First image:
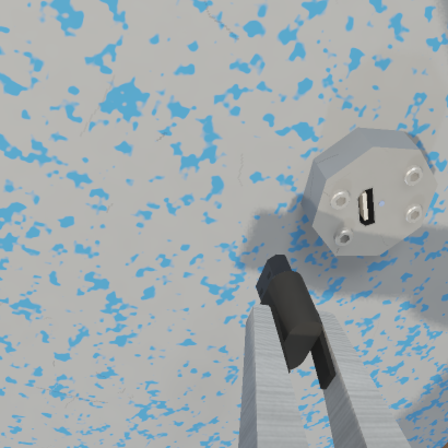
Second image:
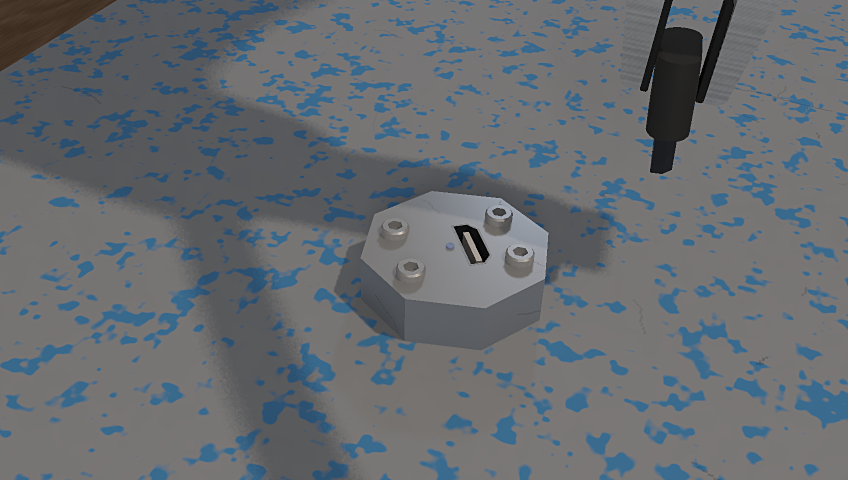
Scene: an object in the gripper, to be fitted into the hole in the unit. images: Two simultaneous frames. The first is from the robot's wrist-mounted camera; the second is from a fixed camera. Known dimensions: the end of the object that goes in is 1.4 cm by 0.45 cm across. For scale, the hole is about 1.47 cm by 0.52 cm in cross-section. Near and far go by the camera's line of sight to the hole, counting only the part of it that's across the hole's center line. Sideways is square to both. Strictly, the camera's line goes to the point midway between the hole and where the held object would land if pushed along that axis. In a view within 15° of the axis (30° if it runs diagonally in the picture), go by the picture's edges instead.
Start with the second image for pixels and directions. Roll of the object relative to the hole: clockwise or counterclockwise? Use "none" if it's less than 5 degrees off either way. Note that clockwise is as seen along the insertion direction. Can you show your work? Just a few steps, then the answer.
Across its tip, its midline runs from (651, 156) to (672, 159)
Matched to the hole, that would run from (652, 159) to (671, 157)
So it's rolled about 28° clockwise
Answer: clockwise
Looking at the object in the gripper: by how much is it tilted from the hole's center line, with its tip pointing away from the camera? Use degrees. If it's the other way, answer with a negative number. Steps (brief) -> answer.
Tip at (662, 158)
20 mm back along its center line: (676, 73)
If it were straight, that would be at (679, 75)
The difference has a component of 1.5 px farther from the camera
At about 2.23 px/mm, that's 1.5 / 2.23 = 0.7 mm
Its tail end leans asin(0.7 / 20) = 2° that way, so its tip points closer to the camera
Answer: -2
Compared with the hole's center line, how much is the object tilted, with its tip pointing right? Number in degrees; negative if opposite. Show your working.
Tip at (662, 158)
20 mm back along its center line: (676, 73)
If it were straight, that would be at (679, 75)
The difference has a component of 3.1 px left
At about 5.0 px/mm, that's 3.1 / 5.0 = 0.6 mm
Its tail end leans asin(0.6 / 20) = 2° that way, so its tip points right
Answer: 2
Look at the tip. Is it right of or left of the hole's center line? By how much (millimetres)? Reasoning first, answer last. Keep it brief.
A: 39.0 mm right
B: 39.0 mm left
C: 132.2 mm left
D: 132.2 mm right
Tip at (662, 158), hole at (472, 243)
Gap along the axis ≈ 25.2 mm
Pushed straight in, it lands at (642, 249)
Its miss has a component of 169.4 px right
Scale that way ≈ 4.34 px/mm
Offset = 169.4 / 4.34 = 39.0 mm
Answer: A
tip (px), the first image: (268, 273)
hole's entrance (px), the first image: (366, 208)
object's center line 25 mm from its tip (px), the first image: (295, 343)
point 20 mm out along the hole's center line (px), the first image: (391, 247)
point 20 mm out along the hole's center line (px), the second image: (478, 171)
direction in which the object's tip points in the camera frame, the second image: [0.00, 0.82, 0.57]
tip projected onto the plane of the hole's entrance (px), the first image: (247, 218)
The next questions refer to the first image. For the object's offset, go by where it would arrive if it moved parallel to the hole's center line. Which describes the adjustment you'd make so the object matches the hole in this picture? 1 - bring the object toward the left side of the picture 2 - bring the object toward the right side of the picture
2
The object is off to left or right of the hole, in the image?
Left
